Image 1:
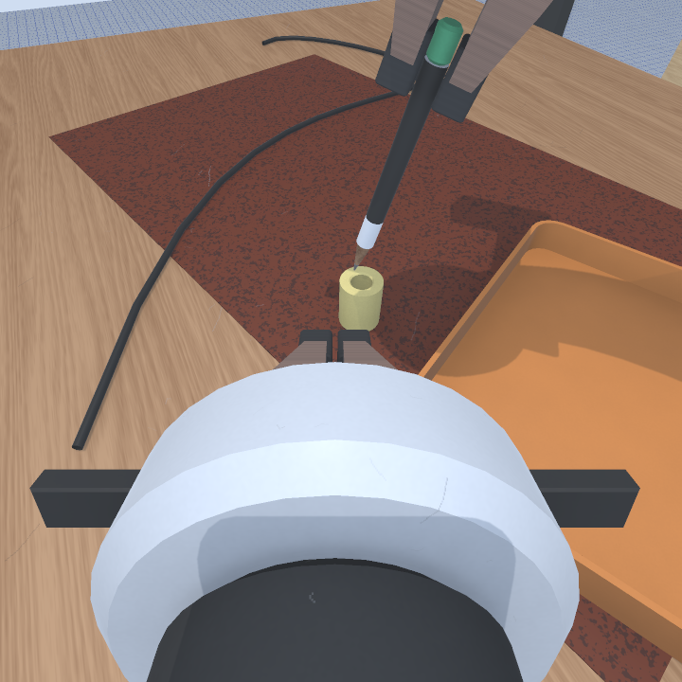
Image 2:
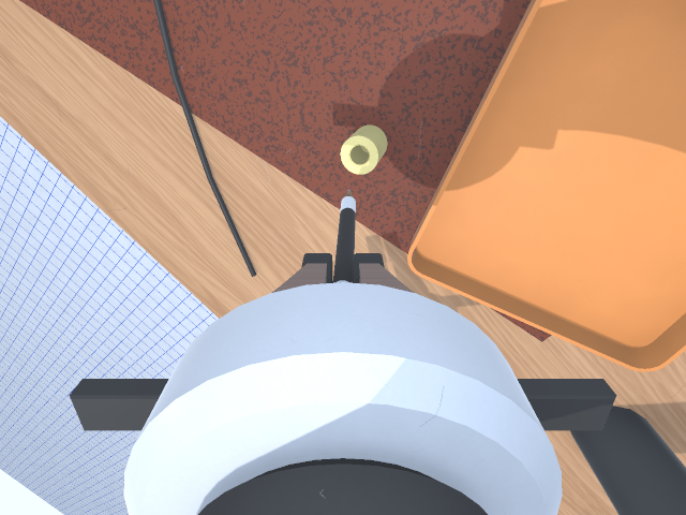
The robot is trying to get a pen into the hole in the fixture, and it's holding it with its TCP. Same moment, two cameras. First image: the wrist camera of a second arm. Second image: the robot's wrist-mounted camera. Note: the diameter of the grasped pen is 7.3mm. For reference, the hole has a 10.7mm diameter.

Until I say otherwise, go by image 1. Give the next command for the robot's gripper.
Tilt the pen's tail end 13 deg to the left and 5 deg further from the camera, pivoting on its leading end. Move the pen 0.004 m to the right and 0.013 m further from the camera. Then slide it straight in.
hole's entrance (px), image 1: (361, 280)
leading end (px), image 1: (354, 269)
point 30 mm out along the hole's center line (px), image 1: (365, 230)
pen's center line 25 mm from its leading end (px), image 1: (371, 227)
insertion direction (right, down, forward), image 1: [-0.01, 0.64, 0.77]
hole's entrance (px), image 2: (359, 155)
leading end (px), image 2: (349, 189)
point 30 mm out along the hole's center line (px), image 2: (344, 173)
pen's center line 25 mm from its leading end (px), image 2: (348, 210)
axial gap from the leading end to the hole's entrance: 0.018 m
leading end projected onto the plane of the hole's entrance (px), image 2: (357, 178)
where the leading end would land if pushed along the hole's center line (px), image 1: (352, 298)
